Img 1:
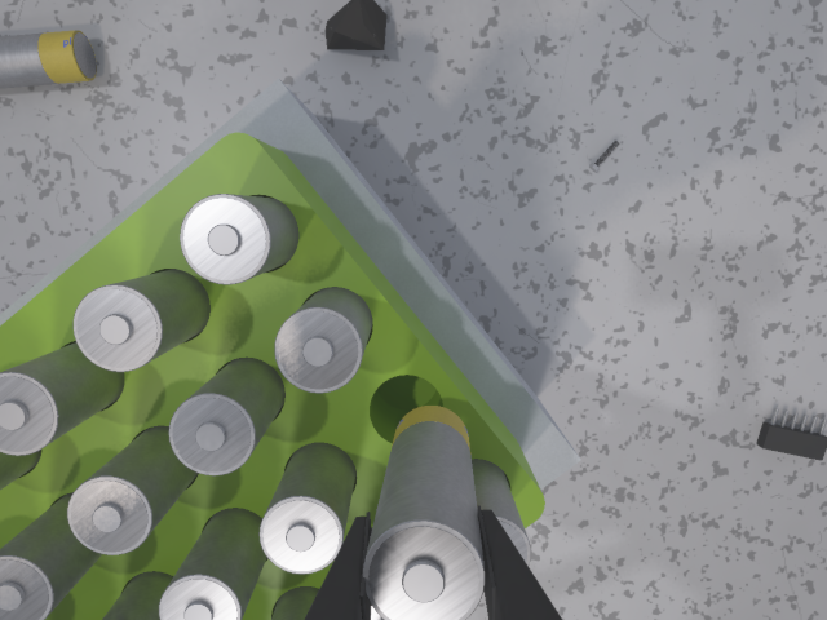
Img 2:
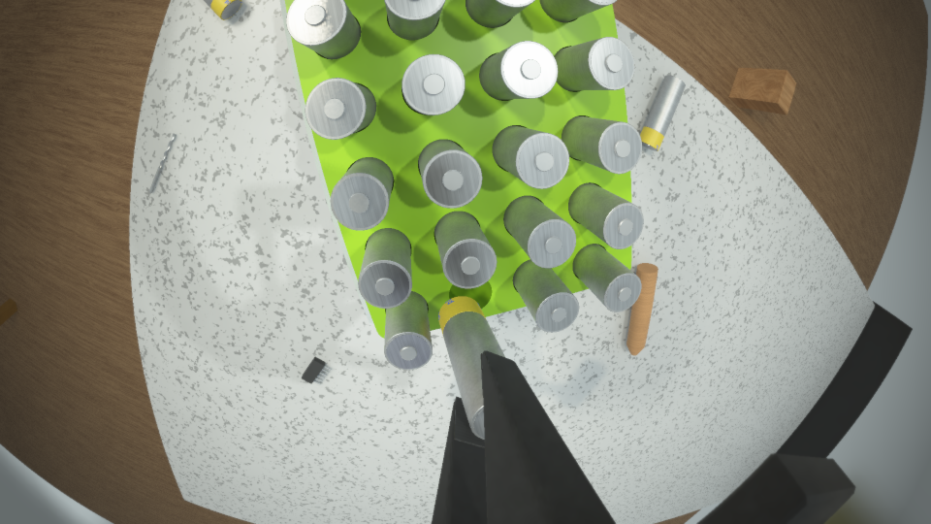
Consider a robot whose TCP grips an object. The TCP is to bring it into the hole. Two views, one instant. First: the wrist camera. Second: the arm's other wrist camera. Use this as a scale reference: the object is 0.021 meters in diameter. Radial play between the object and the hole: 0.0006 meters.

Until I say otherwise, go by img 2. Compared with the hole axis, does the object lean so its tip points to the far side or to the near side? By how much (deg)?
Far side, 1°
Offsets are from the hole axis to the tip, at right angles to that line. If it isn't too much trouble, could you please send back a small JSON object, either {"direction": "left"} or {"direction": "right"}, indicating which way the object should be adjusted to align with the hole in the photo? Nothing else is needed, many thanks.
{"direction": "right"}
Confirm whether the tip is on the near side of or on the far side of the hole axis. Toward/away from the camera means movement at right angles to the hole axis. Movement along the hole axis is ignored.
Far side
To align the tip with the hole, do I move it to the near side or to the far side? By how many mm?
Near side, 2.0 mm
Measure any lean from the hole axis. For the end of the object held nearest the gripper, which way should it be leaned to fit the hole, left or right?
left
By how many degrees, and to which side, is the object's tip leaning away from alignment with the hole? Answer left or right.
3 degrees, left
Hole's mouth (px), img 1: (406, 410)
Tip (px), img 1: (431, 441)
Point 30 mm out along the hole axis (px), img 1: (406, 448)
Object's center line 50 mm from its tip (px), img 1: (426, 524)
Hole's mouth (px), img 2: (470, 294)
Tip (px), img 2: (459, 315)
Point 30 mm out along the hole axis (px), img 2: (482, 327)
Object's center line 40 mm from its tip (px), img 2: (479, 366)
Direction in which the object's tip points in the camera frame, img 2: [-0.23, -0.36, 0.90]
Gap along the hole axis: 12.6 mm
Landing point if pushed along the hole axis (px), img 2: (456, 301)
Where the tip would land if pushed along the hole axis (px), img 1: (429, 426)
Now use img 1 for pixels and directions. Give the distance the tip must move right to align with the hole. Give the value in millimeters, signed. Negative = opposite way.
-6.7
